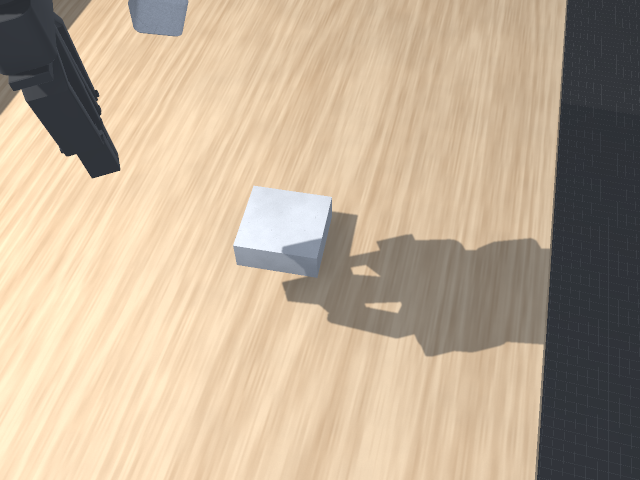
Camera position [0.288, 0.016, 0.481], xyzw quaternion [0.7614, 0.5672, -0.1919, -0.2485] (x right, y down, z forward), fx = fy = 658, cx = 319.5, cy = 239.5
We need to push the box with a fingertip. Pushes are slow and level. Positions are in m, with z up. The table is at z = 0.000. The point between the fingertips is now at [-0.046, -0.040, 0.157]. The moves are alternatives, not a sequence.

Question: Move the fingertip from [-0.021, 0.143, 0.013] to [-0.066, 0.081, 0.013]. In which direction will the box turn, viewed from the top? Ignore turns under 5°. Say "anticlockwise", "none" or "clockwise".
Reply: none

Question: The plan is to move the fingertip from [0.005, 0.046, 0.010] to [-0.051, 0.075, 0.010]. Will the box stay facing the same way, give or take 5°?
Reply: Yes

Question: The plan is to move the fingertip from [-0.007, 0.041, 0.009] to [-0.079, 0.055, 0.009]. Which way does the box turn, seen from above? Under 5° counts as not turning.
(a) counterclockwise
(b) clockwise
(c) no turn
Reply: b

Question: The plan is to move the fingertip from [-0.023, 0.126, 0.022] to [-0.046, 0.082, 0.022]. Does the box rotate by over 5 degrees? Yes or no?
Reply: Yes

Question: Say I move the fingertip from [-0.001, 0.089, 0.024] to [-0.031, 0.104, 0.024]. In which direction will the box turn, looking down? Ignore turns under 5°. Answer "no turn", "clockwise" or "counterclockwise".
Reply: counterclockwise

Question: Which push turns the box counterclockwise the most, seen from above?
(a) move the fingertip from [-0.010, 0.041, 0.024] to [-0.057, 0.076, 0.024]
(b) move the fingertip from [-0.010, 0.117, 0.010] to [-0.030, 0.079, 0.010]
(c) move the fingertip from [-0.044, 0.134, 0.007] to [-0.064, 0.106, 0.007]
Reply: (c)

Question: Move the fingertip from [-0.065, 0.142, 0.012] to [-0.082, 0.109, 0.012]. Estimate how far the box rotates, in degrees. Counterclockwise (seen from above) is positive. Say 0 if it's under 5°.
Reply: 28

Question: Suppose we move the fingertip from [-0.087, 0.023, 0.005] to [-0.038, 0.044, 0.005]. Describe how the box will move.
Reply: It slides, and turns counterclockwise by about 30° (seen from above).

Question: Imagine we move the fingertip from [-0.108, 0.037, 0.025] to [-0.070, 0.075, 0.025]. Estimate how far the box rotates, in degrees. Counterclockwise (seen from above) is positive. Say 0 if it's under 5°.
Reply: 0
